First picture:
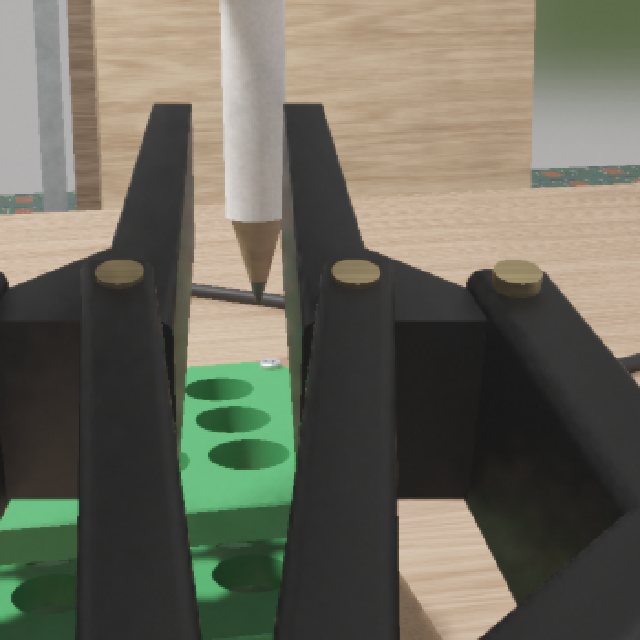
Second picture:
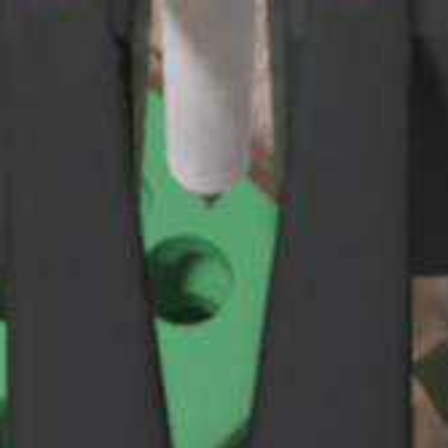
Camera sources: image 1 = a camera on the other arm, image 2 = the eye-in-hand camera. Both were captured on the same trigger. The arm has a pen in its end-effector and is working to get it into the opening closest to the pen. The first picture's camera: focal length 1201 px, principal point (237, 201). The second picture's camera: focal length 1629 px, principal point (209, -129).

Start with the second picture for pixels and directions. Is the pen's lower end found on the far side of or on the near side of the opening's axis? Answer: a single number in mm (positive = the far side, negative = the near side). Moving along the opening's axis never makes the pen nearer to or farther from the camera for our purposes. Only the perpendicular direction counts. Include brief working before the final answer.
The second picture: lower end at (209, 205), opening at (185, 279)
The first picture: lower end at (258, 301), opening at (248, 454)
Let g be the gap along the axis, d the offset away from the second picture's camera, and s the offset to the right in the second picture
s ≈ 3.5 mm
In the second picture it looks 9.6 mm out along the axis: 0.38 g + 0.93 d - 0.02 s = 9.6
In the first picture it looks 25.4 mm out along the axis: 0.93 g + 0.31 d - 0.21 s = 25.4
Solving: g = 28.5 mm, d = -1.3 mm
Answer: -1.3
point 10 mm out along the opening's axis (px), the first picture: (247, 400)
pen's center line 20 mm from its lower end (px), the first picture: (256, 185)
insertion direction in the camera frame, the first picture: [0.02, 0.98, 0.18]
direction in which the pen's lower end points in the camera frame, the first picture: [0.02, 0.98, 0.18]
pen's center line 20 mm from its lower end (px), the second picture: (209, 136)
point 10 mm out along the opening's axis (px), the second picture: (184, 252)
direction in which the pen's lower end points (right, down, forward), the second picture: [0.00, 0.59, 0.81]
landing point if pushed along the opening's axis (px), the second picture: (209, 287)
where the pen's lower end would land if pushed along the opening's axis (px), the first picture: (261, 460)
